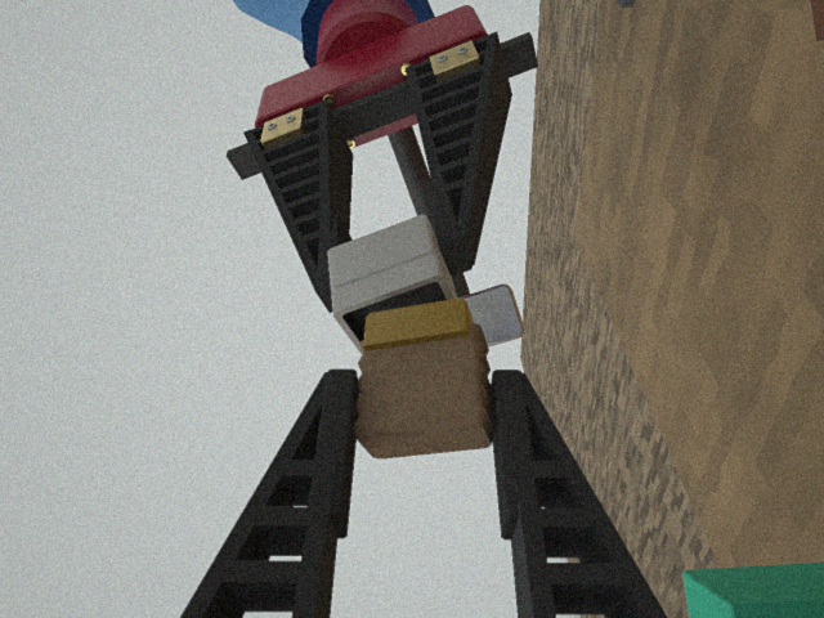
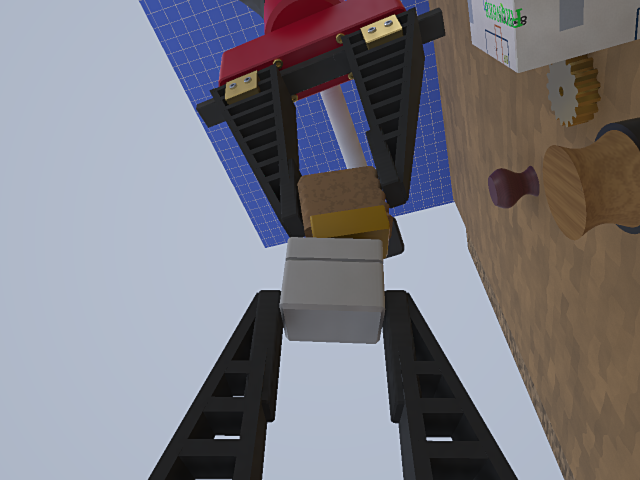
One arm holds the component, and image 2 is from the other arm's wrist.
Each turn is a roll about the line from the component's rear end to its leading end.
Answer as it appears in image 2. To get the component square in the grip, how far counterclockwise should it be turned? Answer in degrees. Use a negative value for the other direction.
+16

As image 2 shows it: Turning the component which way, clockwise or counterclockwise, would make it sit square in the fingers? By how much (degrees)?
Counterclockwise, 16 degrees

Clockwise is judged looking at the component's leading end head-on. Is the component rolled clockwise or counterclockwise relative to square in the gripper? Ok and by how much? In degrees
Clockwise, 16 degrees

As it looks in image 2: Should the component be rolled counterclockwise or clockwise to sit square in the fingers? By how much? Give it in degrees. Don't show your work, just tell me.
Counterclockwise, 16 degrees
